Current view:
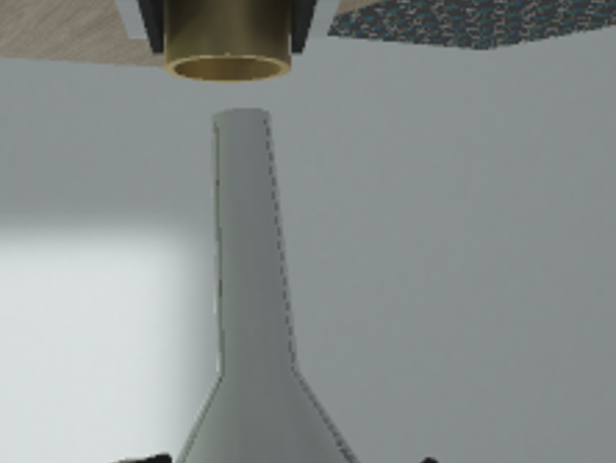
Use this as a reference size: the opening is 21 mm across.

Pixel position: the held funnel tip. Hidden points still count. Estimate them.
[240, 116]
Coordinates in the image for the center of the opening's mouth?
[227, 69]
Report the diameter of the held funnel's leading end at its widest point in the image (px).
59 px
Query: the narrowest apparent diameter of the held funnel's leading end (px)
17 px
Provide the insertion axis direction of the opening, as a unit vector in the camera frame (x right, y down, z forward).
[0.00, -0.99, 0.16]
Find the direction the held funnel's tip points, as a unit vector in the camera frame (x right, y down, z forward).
[-0.06, -0.96, 0.29]
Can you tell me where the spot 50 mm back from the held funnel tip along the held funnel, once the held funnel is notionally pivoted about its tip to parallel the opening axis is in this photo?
[241, 390]
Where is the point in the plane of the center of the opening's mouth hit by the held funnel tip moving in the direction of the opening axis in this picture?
[240, 69]
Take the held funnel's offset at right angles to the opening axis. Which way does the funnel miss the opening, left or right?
right
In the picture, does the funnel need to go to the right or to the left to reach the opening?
It needs to go to the left.
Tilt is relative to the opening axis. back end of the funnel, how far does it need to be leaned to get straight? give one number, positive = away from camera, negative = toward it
+7.6°
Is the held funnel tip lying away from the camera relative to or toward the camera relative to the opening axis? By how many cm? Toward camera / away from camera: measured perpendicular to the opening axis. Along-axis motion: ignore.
Can't tell exactly from this view: probably between 0.6 cm toward and 0.5 cm away. I'd look again from closer, or from another side.
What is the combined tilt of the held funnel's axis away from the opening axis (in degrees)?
8.3 degrees
